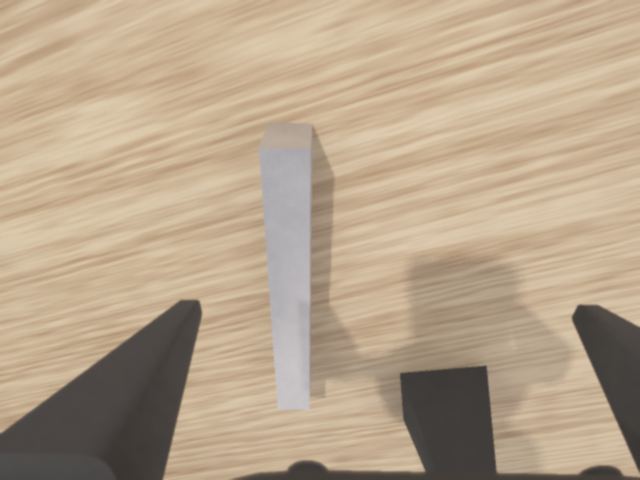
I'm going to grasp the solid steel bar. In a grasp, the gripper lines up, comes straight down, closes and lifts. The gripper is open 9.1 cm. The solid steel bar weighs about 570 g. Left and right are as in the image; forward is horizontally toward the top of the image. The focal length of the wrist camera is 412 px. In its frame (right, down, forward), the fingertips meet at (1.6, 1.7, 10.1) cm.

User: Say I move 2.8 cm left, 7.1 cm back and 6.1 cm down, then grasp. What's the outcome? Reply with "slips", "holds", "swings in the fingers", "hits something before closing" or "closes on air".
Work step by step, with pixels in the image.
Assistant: Open fingertips: (200, 324) and (395, 326)
Their height above the table: 2.8 cm
Way in: clear.
Between the pads: nothing. They close 0.2 cm short of it.
Answer: closes on air

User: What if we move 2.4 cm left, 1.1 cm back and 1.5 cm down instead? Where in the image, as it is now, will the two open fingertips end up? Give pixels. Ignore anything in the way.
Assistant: (138, 295) and (451, 298)

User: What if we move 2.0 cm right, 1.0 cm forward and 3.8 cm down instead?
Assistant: (290, 195) and (591, 198)

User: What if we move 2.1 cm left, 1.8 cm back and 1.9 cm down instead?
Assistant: (158, 303) and (453, 306)

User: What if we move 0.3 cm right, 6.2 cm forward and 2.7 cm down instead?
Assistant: (200, 4) and (634, 5)

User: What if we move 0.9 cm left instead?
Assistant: (166, 306) and (538, 311)

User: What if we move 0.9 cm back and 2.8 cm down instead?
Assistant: (228, 265) and (519, 268)
